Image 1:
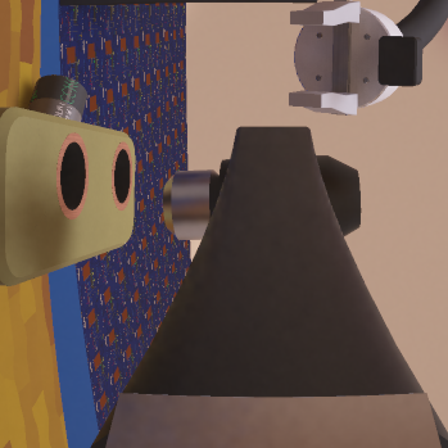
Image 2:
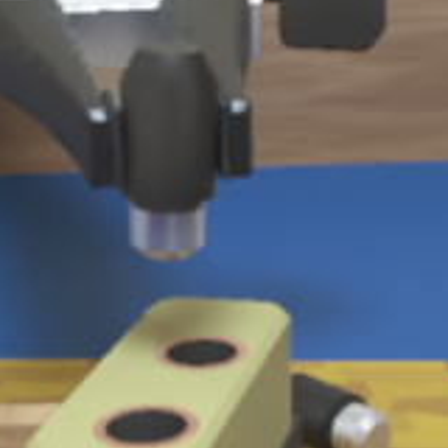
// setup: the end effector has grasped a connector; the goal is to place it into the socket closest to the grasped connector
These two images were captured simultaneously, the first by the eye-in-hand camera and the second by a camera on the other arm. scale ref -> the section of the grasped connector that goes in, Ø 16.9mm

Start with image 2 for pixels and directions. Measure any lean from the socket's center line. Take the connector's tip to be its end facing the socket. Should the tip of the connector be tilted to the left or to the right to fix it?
The tip should be tilted to the right.
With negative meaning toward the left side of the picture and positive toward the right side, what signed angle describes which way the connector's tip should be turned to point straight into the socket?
+4°
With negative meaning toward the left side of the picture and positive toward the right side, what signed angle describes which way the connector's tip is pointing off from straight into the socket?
-4°
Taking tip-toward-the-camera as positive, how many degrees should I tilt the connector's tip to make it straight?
2 degrees
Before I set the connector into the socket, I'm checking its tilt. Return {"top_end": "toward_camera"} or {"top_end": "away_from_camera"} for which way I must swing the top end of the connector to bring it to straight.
{"top_end": "away_from_camera"}
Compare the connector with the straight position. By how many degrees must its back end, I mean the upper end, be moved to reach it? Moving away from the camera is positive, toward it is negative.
+2°
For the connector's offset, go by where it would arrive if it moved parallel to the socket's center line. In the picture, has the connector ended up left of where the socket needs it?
Yes
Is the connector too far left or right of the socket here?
left
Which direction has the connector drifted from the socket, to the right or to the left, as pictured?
It has drifted to the left.
